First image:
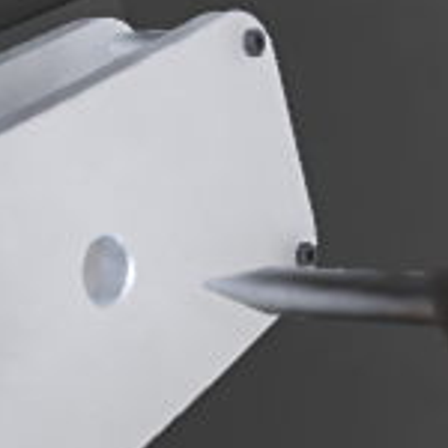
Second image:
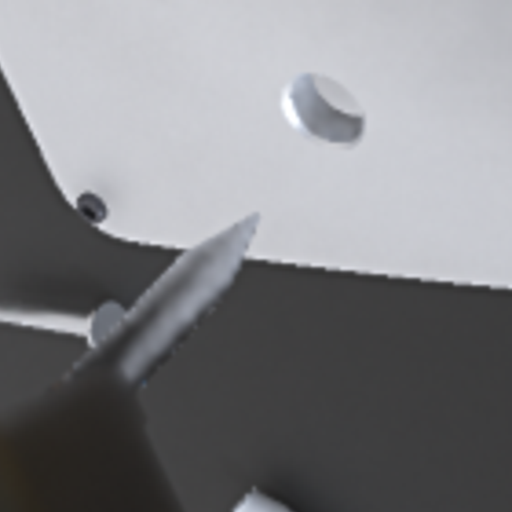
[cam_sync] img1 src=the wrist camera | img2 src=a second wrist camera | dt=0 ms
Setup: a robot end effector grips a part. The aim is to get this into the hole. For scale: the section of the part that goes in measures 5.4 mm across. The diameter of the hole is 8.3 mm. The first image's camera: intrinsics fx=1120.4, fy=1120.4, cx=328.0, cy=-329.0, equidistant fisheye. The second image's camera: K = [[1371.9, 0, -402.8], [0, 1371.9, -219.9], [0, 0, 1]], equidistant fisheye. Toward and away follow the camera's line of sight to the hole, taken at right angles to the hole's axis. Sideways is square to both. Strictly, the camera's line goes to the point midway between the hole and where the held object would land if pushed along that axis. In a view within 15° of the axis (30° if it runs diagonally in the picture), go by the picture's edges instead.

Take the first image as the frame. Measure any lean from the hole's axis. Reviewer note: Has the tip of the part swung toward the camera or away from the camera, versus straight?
The tip has swung 1.7° toward the camera.

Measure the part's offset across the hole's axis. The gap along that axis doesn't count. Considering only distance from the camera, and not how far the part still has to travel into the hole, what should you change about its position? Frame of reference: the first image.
Move it farther from the camera

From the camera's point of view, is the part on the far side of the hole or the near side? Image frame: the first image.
The near side
